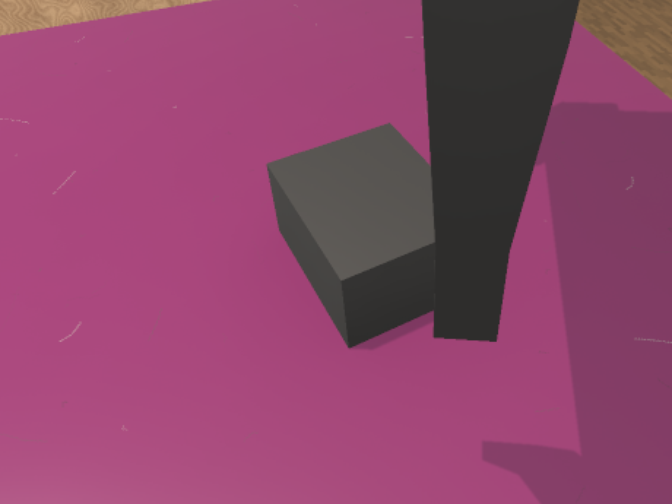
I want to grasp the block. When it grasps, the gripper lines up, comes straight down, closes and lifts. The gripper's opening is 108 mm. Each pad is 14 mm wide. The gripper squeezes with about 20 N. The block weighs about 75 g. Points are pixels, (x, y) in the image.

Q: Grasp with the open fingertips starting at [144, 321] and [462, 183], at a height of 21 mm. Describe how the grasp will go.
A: It's held firmly, and lifts cleanly.
